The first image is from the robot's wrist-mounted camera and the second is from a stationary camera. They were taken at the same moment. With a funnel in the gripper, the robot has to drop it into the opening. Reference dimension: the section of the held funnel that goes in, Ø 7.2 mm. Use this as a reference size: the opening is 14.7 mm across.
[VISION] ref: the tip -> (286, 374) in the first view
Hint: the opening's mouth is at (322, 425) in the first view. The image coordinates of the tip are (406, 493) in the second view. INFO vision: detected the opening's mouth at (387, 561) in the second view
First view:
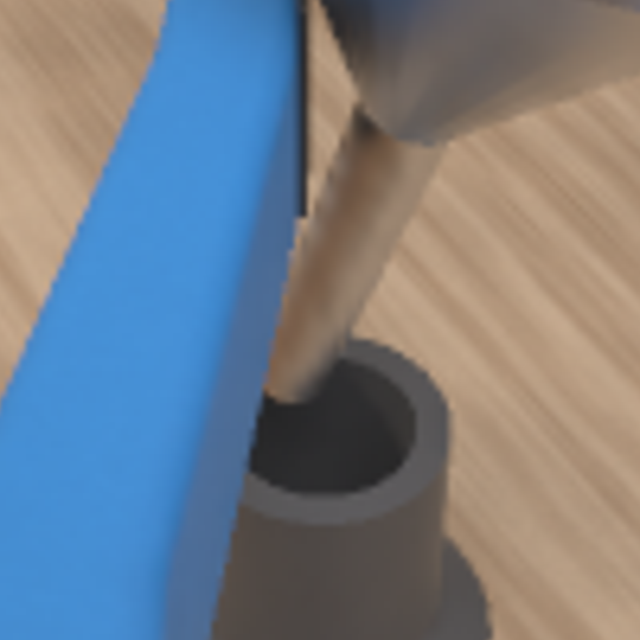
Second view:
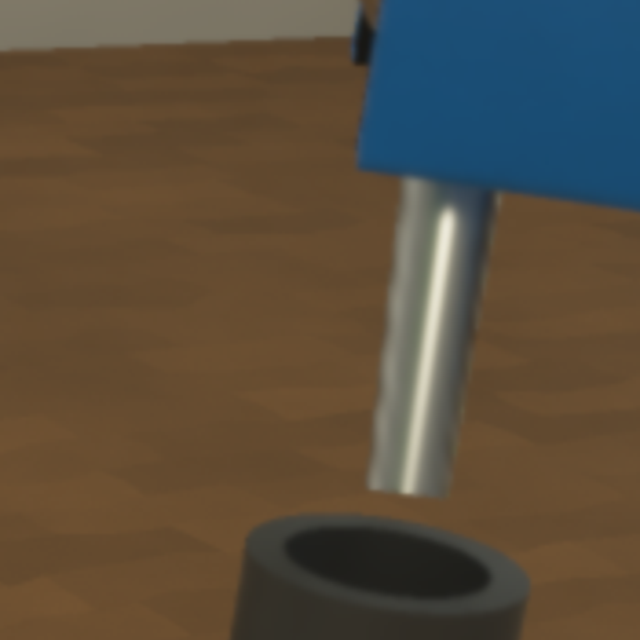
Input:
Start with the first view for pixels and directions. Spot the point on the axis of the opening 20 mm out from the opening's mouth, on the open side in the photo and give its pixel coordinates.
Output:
(325, 238)

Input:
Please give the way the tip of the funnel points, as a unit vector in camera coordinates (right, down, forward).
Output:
[-0.31, 0.76, 0.57]

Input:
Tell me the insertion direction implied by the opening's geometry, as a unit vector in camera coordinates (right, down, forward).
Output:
[0.00, 0.79, 0.61]

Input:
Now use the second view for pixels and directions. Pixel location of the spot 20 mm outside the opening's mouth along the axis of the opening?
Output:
(436, 291)

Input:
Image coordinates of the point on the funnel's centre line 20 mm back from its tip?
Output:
(448, 207)

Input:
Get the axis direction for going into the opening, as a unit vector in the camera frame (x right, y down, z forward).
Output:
[-0.09, 0.93, 0.37]

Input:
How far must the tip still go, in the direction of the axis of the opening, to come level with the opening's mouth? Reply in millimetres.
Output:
6.1 mm

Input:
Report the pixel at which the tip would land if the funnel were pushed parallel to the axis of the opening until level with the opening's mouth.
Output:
(391, 575)

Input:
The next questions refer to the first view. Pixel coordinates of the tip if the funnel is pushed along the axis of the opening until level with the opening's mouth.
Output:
(286, 427)

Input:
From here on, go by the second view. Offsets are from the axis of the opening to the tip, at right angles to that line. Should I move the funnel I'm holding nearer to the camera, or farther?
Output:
I should move it farther.

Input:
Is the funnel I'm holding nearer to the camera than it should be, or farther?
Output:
It's nearer than it should be.

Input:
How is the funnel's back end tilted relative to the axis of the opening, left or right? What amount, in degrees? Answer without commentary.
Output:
left, 2°

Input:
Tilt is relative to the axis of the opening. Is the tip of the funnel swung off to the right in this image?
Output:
Yes.

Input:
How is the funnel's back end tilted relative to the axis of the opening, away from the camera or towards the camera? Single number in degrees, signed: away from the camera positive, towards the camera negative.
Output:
+18

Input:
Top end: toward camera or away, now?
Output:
away
